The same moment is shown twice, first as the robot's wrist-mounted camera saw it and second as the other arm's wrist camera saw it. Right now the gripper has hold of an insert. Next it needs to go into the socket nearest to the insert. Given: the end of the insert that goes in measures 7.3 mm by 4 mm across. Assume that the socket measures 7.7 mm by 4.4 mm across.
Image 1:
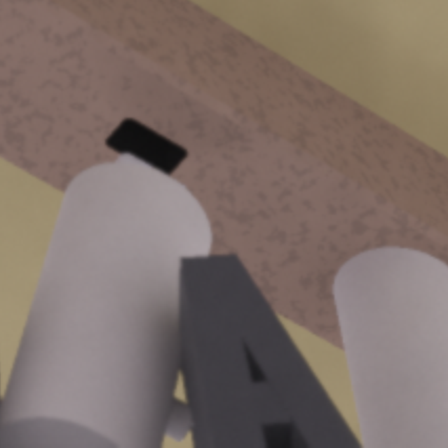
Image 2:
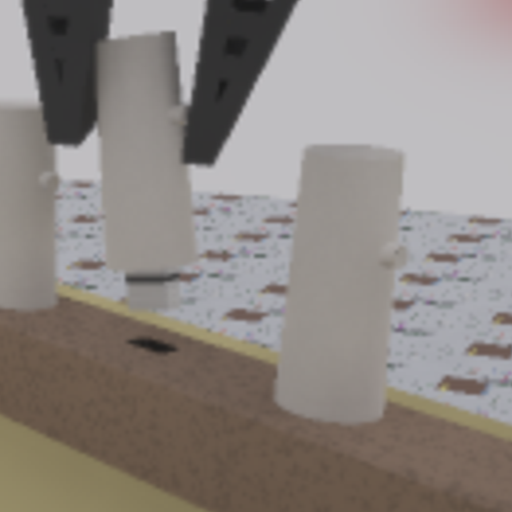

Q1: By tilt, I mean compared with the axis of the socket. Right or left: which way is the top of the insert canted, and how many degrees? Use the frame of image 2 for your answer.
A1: Left, 7 degrees

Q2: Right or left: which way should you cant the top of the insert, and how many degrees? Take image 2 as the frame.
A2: Right, 7 degrees

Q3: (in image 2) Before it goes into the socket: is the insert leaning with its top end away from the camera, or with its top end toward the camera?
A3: away
